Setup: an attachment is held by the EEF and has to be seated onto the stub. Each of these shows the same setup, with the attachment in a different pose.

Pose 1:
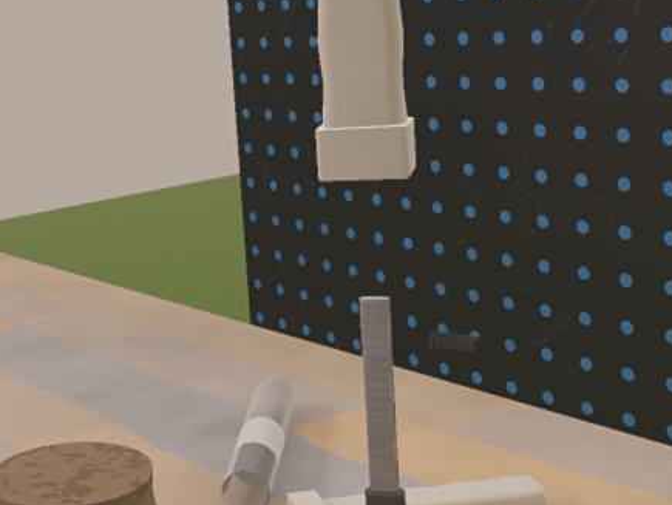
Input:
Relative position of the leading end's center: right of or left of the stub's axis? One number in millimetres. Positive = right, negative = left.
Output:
0.0

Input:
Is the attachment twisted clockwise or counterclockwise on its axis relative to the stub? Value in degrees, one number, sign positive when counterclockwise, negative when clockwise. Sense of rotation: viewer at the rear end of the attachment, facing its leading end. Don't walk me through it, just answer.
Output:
0

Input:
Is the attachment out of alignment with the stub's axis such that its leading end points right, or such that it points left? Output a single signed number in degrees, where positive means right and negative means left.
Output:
0

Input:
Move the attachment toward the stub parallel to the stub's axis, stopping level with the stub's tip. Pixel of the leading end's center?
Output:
[374, 298]

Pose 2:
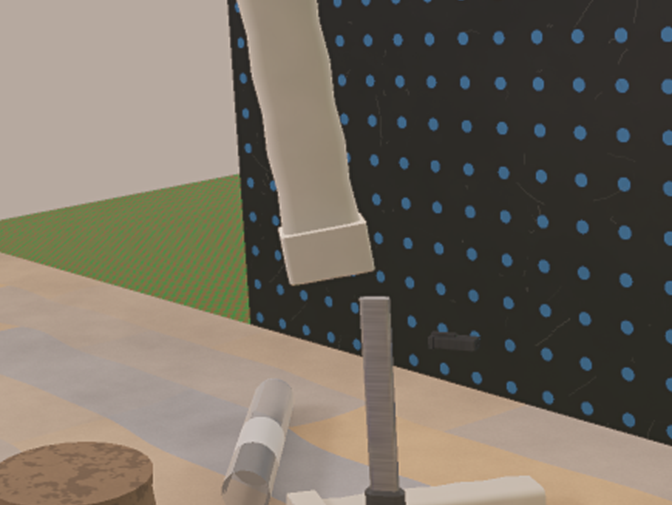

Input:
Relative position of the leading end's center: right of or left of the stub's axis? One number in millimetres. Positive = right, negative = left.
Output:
-7.7

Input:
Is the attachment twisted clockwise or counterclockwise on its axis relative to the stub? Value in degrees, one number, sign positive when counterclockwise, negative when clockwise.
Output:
+14

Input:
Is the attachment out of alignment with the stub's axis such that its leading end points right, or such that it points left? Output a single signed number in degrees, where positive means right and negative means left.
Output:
+7

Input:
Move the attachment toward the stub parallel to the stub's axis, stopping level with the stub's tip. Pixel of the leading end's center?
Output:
[331, 288]
